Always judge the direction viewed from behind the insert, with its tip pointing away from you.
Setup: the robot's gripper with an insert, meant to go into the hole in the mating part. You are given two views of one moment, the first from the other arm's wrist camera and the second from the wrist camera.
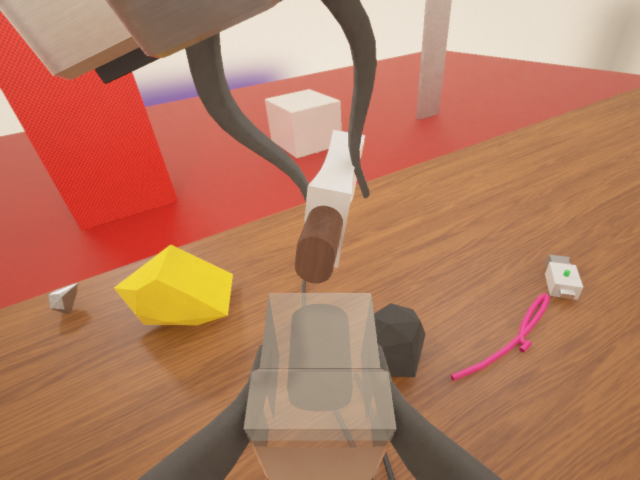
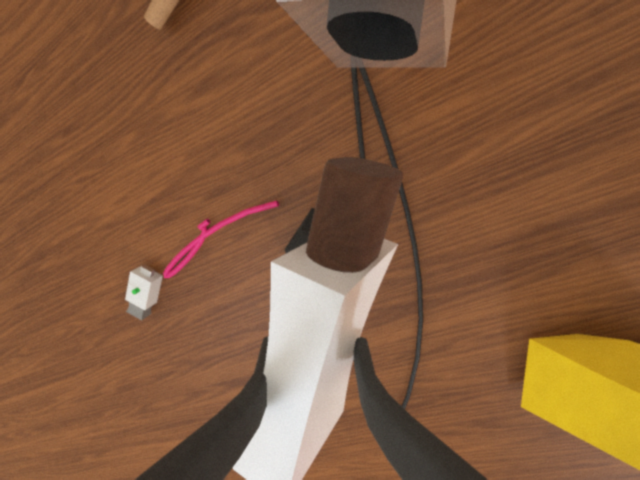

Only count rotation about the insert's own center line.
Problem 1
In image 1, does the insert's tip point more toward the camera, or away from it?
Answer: toward
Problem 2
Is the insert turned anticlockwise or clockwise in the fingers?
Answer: anticlockwise
